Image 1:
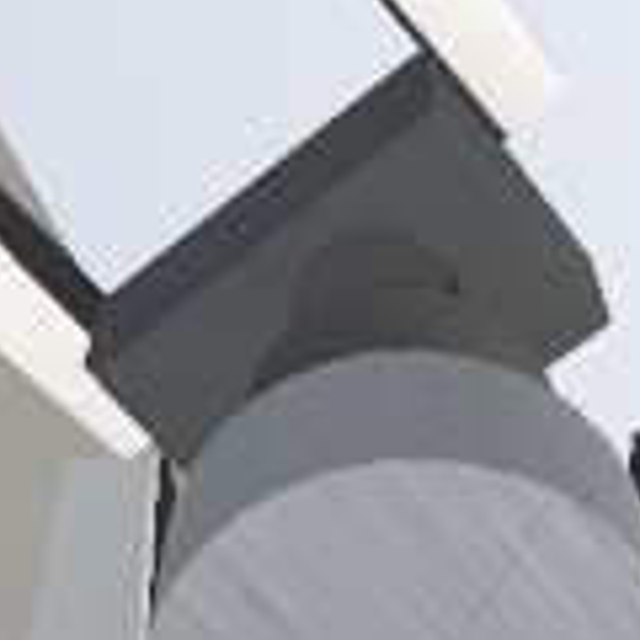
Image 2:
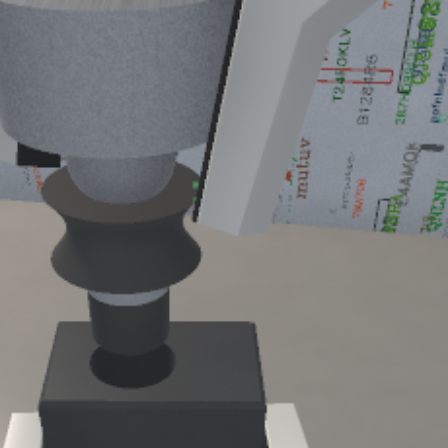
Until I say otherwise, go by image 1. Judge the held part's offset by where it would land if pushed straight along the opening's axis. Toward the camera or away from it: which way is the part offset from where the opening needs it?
Away

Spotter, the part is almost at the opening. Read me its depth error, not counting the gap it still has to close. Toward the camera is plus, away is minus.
-2 mm

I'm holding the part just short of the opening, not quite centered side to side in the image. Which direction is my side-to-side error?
Rightward.
